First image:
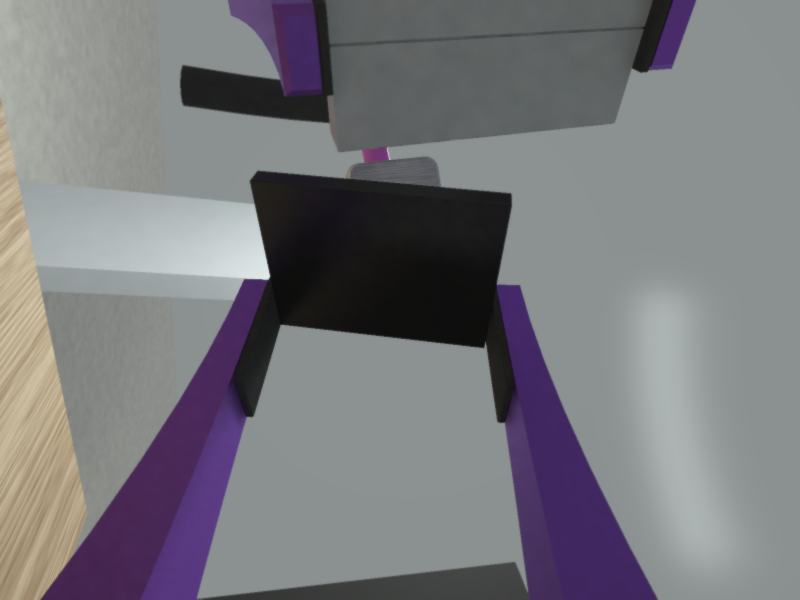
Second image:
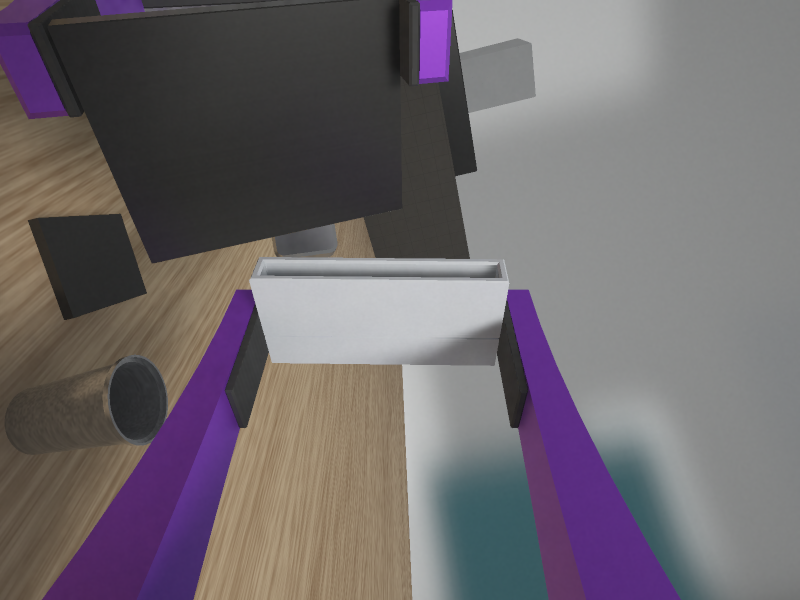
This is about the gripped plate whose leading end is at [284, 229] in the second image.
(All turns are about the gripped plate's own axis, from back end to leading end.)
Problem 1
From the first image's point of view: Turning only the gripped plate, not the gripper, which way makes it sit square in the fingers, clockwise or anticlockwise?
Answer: Anticlockwise
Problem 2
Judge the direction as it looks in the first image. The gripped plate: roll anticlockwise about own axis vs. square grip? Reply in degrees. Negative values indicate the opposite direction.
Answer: -6.8
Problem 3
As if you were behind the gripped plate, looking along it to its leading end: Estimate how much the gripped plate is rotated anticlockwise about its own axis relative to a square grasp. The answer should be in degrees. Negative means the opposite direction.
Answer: 6.8
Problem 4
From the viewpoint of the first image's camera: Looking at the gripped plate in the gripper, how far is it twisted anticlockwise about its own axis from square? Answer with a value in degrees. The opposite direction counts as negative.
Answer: -6.8
